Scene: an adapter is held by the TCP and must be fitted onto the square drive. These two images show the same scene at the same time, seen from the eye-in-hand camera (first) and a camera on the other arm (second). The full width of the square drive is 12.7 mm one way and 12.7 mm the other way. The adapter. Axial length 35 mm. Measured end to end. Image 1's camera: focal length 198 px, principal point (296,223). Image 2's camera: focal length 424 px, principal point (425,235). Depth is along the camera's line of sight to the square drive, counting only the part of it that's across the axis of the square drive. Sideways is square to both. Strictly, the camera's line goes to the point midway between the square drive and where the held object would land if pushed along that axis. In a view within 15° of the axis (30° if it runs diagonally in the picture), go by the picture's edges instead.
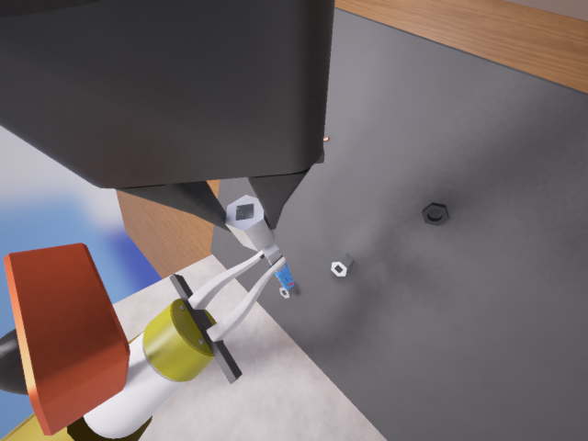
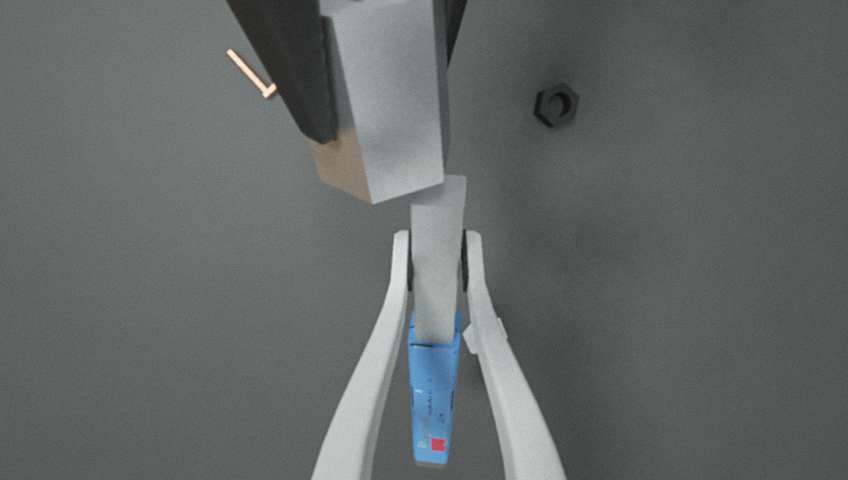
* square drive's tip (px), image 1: (268,247)
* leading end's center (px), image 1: (258,235)
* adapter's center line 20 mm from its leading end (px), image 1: (251,223)
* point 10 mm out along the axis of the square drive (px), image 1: (266,243)
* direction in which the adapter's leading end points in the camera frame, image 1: [0.12, 0.52, 0.85]
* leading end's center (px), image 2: (388,161)
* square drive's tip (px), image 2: (439,189)
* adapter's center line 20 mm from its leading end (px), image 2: (373,75)
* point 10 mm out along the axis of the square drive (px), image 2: (440,154)
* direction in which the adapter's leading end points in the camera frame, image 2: [0.08, 0.73, 0.68]
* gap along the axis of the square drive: 7.7 mm
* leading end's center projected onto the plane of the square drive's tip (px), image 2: (390,188)
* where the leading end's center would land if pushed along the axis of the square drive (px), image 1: (260,238)
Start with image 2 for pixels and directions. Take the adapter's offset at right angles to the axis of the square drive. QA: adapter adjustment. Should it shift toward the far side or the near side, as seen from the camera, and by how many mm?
Near side, 0.8 mm
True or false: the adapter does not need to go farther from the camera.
True
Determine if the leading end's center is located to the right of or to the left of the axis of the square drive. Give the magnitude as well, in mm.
left, 11.8 mm
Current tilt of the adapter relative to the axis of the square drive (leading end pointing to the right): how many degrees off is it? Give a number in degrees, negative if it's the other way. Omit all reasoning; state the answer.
4.7
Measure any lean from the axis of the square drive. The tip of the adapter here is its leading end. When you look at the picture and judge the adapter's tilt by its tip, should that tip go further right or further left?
The tip should go further left.
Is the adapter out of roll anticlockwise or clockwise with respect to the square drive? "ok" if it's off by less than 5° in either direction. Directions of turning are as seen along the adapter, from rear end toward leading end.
clockwise
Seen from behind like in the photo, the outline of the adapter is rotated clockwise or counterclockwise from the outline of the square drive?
clockwise
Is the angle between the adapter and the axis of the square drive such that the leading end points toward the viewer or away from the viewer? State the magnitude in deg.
toward, 0.5°
